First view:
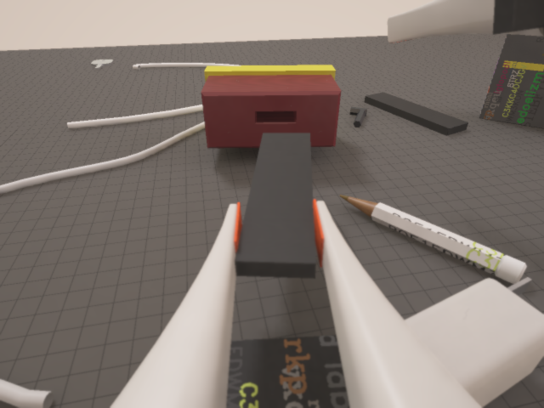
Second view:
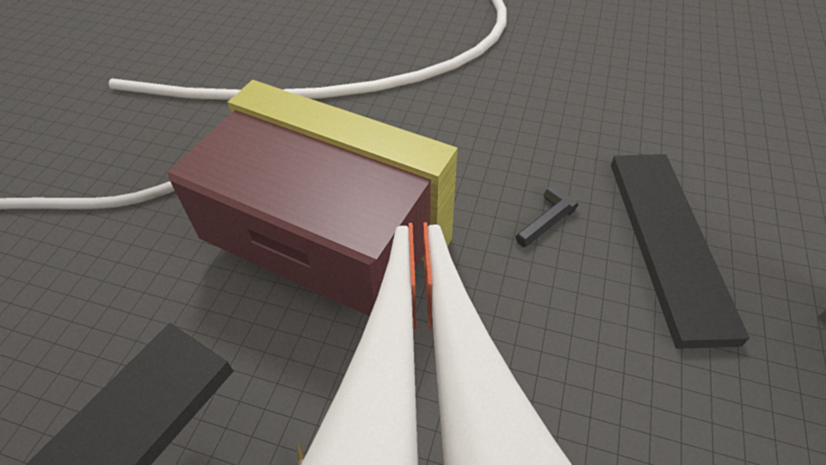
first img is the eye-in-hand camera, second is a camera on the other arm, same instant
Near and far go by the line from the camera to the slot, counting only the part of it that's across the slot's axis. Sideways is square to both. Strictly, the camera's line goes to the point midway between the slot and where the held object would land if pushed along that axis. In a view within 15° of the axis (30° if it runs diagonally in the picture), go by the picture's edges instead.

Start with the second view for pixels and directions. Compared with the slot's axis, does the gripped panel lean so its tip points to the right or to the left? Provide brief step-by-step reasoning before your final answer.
Tip at [201, 346]
30 mm back along its center line: [120, 431]
If it were straight, that would be at [127, 436]
The difference has a component of 8.4 px to the left
At about 3.74 px/mm, that's 8.4 / 3.74 = 2.2 mm
Its rear end leans asin(2.2 / 30) = 4° that way, so its tip points to the right
Answer: right
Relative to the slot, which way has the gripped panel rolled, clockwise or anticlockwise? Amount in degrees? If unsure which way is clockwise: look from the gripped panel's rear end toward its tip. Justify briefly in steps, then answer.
Across its tip, its midline runs from [173, 327] to [230, 366]
Matched to the slot, that would run from [173, 327] to [231, 366]
So it's rolled about 1° anticlockwise
Answer: anticlockwise, 1°
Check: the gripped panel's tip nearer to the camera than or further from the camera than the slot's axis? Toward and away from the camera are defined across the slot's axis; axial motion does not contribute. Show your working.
The second view: tip at [201, 346], slot at [277, 247]
The first view: tip at [286, 138], slot at [275, 117]
Let g be the gap along the axis, d the offset away from the second view's camera, and s the offset to the right in the second view
s ≈ 1.2 mm
In the second view it looks 36.8 mm out along the axis: 0.91 g + 0.41 d = 36.8
In the first view it looks 4.5 mm across the axis (right is positive): -0.61 d + 0.8 s = 4.5
Solving: g = 43.1 mm, d = -5.8 mm
Answer: nearer
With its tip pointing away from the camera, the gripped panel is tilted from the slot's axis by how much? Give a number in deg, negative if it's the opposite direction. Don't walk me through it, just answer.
-3
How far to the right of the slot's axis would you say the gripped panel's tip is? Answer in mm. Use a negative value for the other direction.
1.2
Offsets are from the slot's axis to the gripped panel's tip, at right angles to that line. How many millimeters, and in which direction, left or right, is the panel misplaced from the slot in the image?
1.2 mm, right
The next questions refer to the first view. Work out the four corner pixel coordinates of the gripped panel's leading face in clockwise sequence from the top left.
[262, 132], [310, 133], [309, 144], [263, 144]
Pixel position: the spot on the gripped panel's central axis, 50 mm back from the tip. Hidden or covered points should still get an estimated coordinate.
[282, 189]
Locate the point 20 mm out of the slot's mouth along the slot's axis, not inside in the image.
[276, 129]
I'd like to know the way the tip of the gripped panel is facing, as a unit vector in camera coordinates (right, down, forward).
[0.07, -0.57, 0.82]
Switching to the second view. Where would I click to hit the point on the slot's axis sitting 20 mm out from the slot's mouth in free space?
[242, 291]
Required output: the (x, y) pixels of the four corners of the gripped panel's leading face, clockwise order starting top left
[169, 322], [227, 361], [234, 371], [177, 332]
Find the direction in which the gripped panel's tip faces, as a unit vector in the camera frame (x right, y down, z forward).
[0.54, -0.66, 0.52]
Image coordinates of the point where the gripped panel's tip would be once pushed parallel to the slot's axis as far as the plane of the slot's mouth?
[285, 244]
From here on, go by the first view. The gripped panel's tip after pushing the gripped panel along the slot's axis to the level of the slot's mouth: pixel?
[282, 110]
